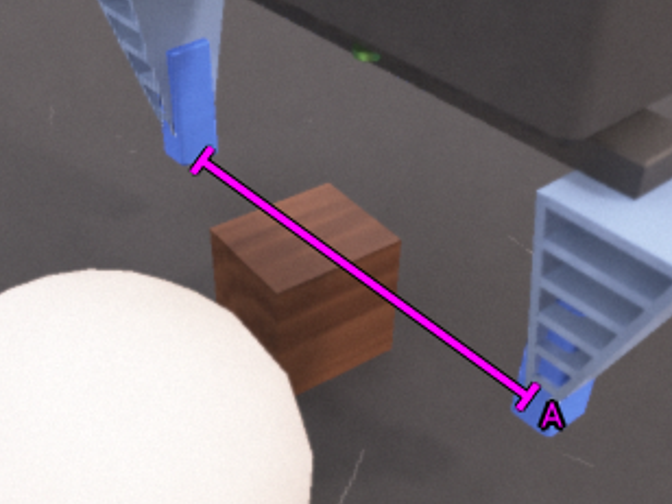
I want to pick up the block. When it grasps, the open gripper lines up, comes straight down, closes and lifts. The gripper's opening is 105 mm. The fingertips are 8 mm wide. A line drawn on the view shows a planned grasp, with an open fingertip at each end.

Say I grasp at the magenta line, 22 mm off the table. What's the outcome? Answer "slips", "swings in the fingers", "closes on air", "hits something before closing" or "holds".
holds
